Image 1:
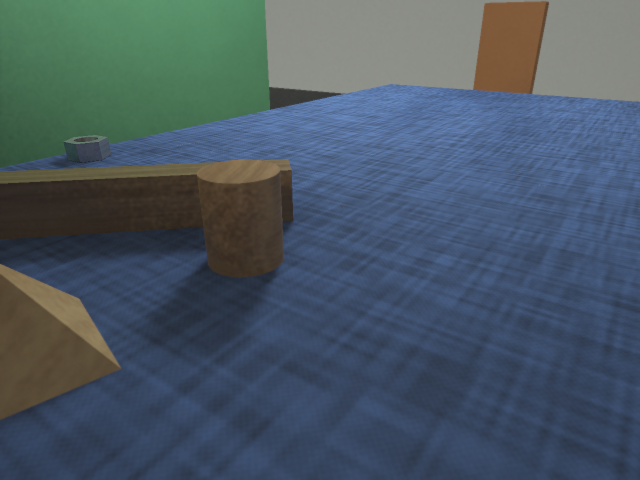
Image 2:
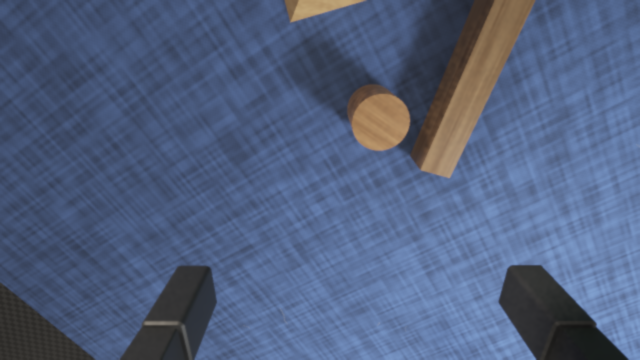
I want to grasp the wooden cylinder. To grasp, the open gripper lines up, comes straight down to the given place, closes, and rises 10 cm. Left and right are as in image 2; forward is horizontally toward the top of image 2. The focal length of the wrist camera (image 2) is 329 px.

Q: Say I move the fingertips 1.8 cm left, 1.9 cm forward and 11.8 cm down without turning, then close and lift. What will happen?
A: A finger hits the wooden cylinder on the way in.

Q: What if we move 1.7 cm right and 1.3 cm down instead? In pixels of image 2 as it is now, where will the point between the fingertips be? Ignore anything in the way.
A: [407, 258]
